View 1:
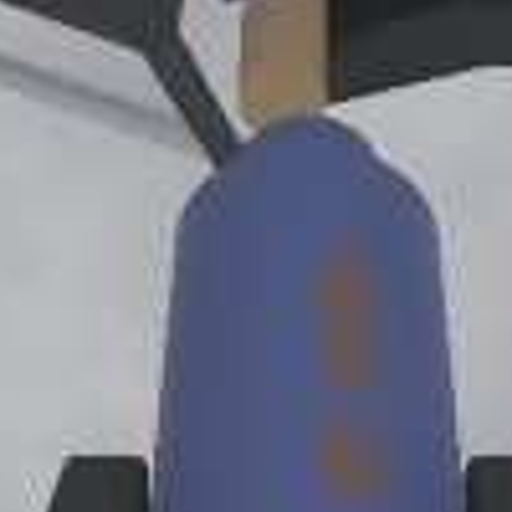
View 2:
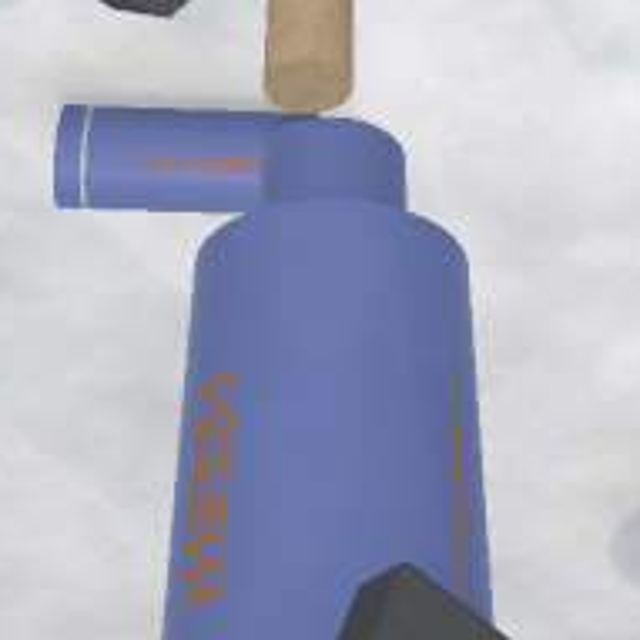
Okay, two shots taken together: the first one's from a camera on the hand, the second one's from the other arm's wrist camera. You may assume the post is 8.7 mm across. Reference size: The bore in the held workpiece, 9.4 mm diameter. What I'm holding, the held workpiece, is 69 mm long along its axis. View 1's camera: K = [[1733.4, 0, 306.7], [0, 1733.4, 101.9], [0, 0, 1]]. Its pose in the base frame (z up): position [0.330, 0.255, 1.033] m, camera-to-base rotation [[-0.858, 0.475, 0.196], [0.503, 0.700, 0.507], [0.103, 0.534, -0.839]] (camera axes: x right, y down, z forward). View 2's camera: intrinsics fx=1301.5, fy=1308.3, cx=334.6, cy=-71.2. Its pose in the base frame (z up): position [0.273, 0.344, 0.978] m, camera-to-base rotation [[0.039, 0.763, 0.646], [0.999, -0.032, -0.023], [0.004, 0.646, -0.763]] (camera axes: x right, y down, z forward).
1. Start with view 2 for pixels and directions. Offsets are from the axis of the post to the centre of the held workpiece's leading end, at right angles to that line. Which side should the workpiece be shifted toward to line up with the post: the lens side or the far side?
the far side
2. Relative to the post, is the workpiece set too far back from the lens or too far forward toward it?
Too far forward toward the lens, 2 mm.
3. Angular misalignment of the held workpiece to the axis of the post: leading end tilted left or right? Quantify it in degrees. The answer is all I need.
0°
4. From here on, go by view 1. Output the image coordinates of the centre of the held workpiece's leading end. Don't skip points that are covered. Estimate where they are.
(307, 170)
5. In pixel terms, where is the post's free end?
(281, 102)
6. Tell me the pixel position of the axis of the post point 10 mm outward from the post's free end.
(280, 164)
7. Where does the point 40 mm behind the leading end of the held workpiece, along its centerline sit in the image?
(307, 497)
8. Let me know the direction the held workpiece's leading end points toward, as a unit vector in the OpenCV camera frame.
[0.00, -0.57, 0.82]
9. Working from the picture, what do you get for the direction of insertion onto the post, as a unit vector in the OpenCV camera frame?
[0.00, -0.57, 0.82]
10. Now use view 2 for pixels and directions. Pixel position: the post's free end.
(307, 86)
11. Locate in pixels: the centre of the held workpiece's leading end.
(332, 157)
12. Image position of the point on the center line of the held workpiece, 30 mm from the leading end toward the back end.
(329, 499)
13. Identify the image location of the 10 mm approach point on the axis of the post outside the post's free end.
(305, 176)
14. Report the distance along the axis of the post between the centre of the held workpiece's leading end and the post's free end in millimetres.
9 mm
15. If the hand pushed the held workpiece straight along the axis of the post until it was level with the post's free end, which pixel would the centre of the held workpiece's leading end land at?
(333, 77)
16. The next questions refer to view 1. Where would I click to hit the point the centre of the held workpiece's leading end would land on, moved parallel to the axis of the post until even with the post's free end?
(307, 114)
